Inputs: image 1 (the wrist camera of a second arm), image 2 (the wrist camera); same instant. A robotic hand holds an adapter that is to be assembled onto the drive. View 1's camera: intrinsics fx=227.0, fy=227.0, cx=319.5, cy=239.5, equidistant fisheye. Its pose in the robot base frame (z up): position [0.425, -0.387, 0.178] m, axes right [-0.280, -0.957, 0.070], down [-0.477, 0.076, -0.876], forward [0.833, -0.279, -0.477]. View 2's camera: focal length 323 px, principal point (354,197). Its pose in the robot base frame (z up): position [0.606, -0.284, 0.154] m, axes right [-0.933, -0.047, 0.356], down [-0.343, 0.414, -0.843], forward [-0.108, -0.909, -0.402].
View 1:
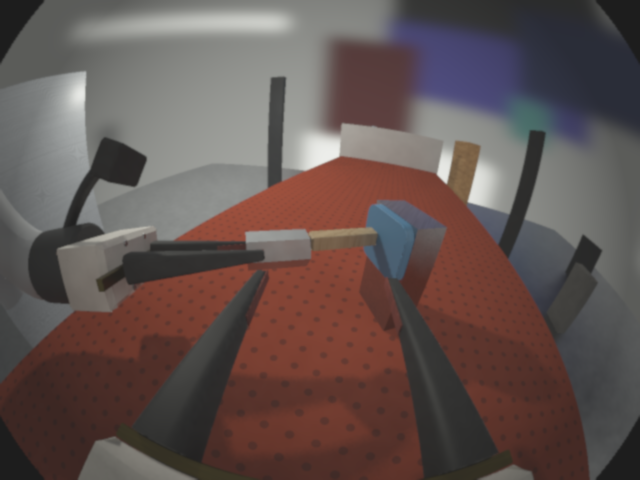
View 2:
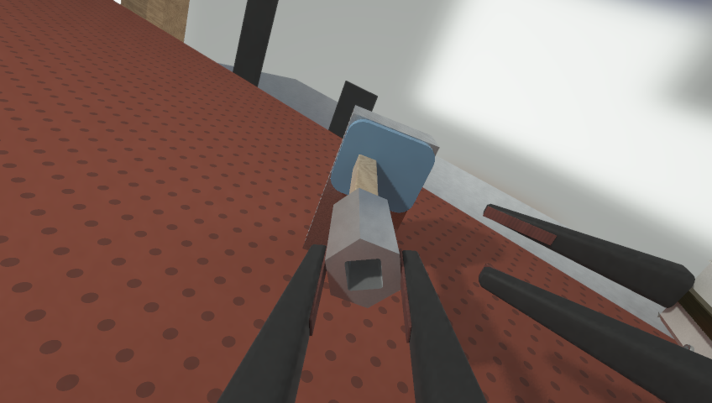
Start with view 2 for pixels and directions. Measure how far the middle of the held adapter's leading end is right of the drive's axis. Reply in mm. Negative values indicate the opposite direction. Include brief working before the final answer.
Leading end at (361,215), drive at (362,204)
Gap along the axis ≈ 3.0 mm
Pushed straight on, it lands at (361,213)
Its miss has a component of 0.1 px left
Scale that way ≈ 1.97 px/mm
Offset = 0.1 / 1.97 = 0.1 mm
Answer: -0.1
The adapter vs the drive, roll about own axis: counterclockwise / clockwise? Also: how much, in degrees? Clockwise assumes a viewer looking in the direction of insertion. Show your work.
Across its leading end, its midline runs from (335,218) to (388,213)
Matched to the drive, that would run from (336,207) to (386,224)
So it's rolled about 27° counterclockwise
Answer: Counterclockwise, 27 degrees
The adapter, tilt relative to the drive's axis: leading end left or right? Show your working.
Leading end at (361,215)
30 mm back along its center line: (362,247)
If it were straight, that would be at (359,249)
The difference has a component of 3.0 px right
At about 2.39 px/mm, that's 3.0 / 2.39 = 1.3 mm
Its rear end leans asin(1.3 / 30) = 2° that way, so its leading end points left
Answer: Left
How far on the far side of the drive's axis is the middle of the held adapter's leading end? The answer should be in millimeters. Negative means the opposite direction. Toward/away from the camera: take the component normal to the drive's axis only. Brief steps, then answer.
View 2: leading end at (361,215), drive at (362,204)
View 1: leading end at (306,247), drive at (309,241)
Let g be the gap along the axis, d the offset away from view 2's camera, and s the offset to the right in view 2
s ≈ 0.0 mm
In view 2 it looks 5.9 mm out along the axis: 0.43 g + 0.9 d = 5.9
In view 1 it looks 3.2 mm out along the axis: 0.97 g + 0.05 d - 0.23 s = 3.2
Solving: g = 3.0 mm, d = 5.1 mm
Answer: 5.1
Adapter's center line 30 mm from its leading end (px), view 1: (270,250)
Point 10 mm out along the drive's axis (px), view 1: (297,242)
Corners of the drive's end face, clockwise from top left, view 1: (308,232), (311,238), (310,250), (307,243)
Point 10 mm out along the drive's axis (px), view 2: (361,213)
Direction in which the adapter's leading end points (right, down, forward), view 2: [0.00, -0.39, 0.92]
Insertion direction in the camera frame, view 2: [0.05, -0.41, 0.91]
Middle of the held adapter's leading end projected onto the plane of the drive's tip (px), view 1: (309,247)
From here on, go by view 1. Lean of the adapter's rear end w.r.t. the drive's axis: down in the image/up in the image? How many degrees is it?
Up, 1 degree
